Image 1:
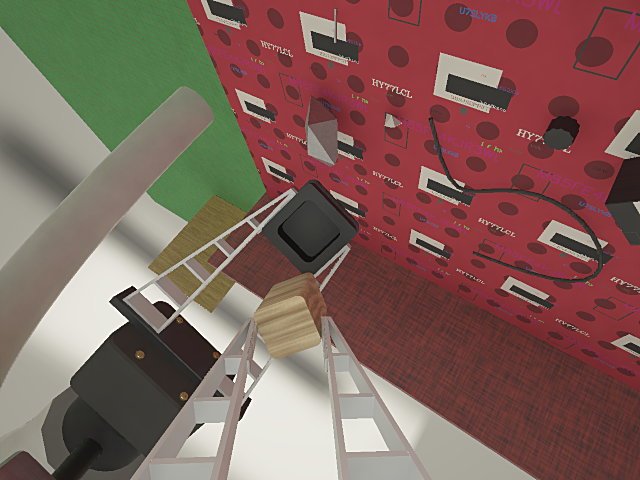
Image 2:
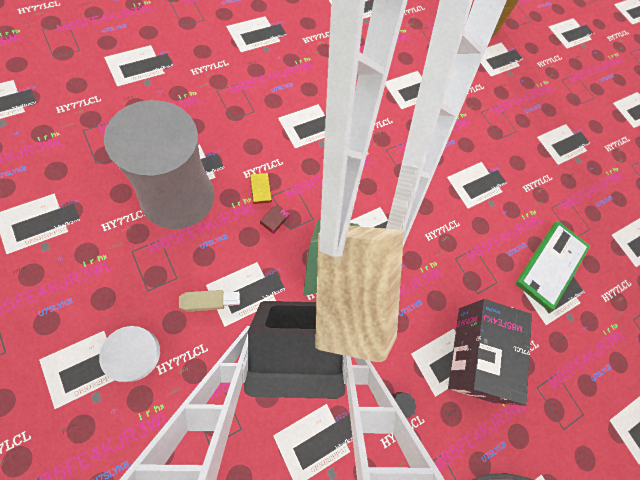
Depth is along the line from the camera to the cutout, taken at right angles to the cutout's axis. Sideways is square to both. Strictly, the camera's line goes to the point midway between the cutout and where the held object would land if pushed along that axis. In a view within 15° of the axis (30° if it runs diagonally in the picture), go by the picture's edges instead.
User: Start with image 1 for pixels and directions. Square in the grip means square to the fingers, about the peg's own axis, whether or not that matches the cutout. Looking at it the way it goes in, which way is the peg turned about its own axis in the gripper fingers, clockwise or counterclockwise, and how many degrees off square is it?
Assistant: 22° counterclockwise

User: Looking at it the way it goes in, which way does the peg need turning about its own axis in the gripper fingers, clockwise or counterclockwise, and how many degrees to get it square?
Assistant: 22° clockwise

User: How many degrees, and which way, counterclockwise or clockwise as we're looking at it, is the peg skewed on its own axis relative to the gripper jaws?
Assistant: 22 degrees counterclockwise

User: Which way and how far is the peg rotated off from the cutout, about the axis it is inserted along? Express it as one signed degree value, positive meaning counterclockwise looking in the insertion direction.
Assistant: -22°

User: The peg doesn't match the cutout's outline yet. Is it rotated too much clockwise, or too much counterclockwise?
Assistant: It's rotated too much clockwise.

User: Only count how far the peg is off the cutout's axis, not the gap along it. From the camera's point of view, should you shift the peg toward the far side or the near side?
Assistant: The near side

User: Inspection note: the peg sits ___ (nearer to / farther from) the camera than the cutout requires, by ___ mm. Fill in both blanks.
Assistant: Farther from, 32.7 mm
